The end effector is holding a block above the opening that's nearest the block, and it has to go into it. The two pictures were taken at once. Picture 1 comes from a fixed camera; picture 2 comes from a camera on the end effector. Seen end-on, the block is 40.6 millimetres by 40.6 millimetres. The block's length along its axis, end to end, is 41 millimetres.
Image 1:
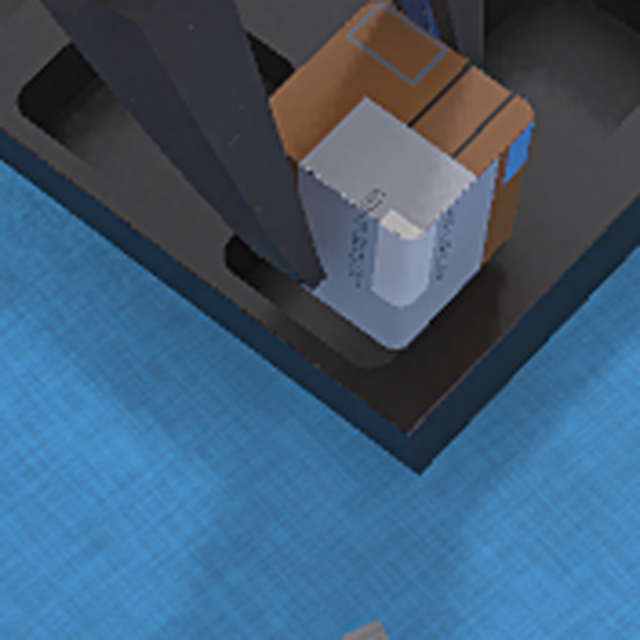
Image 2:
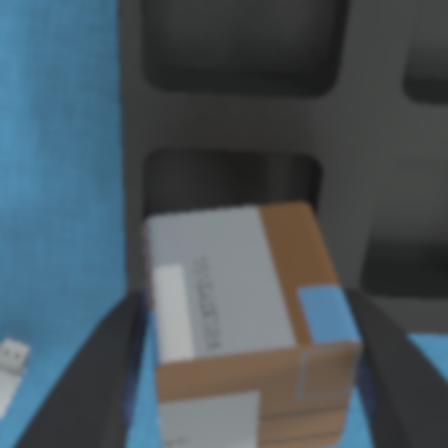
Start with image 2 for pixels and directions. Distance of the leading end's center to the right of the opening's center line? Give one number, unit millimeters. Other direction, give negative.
-1
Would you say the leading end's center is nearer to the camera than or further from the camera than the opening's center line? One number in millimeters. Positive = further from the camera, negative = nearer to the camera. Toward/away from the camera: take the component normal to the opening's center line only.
6
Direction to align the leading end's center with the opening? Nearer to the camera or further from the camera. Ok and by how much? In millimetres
nearer, 6 mm
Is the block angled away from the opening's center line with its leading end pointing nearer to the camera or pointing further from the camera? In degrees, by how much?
nearer, 8°
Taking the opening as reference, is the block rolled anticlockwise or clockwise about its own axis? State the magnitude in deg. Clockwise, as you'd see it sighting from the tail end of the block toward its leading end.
anticlockwise, 4°
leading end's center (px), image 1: (380, 233)
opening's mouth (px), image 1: (365, 242)
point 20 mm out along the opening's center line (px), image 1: (351, 190)
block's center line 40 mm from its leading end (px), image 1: (393, 120)
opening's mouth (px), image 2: (229, 225)
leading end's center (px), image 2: (227, 267)
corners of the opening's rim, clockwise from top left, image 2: (141, 146), (326, 154), (304, 294), (143, 288)
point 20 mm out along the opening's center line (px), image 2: (230, 273)
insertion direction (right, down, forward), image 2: [0.00, -0.53, 0.85]
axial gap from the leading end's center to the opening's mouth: 10 mm
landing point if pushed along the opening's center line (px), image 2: (226, 244)
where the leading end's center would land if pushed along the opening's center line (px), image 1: (386, 259)
